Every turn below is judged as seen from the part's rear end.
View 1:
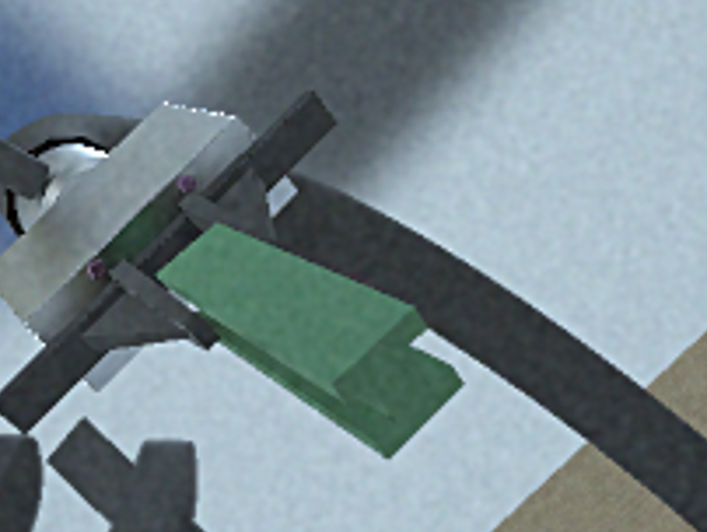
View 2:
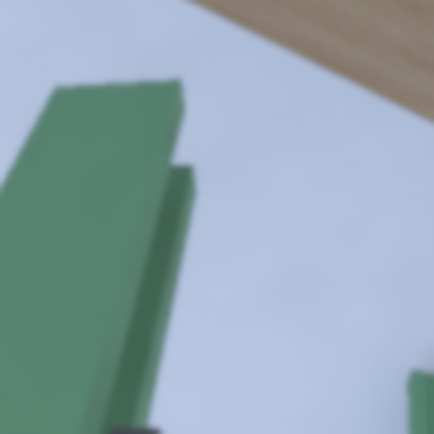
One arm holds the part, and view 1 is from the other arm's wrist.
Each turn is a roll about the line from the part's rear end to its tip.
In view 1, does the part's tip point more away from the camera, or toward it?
Toward
